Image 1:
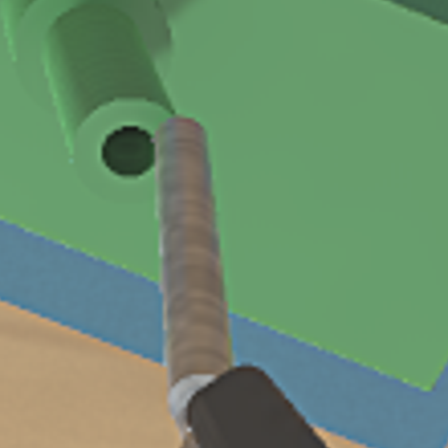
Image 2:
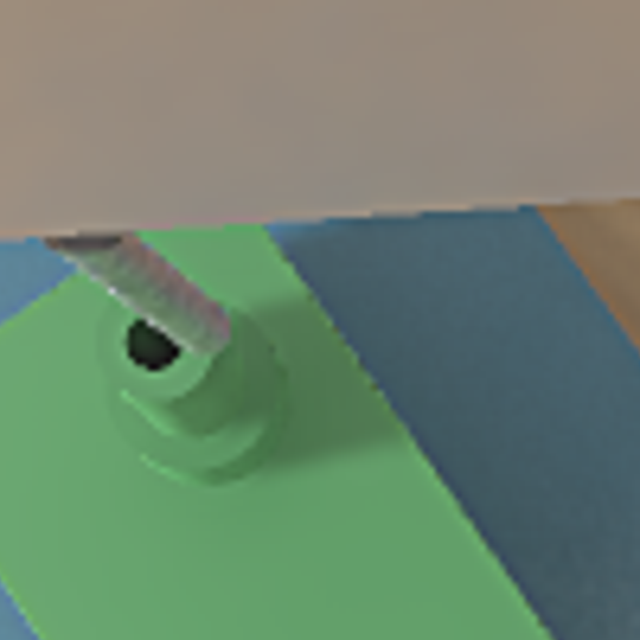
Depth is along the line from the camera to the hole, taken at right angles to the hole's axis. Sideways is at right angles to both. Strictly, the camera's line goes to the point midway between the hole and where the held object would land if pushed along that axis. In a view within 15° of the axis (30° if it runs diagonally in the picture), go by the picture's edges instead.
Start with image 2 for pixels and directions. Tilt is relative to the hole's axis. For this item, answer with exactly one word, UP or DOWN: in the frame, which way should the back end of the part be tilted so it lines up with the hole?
DOWN

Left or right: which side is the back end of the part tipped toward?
Left

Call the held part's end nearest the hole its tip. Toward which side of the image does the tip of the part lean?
Right

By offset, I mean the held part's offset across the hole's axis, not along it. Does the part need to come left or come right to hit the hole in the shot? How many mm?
Left, 3.2 mm

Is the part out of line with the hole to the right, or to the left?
right
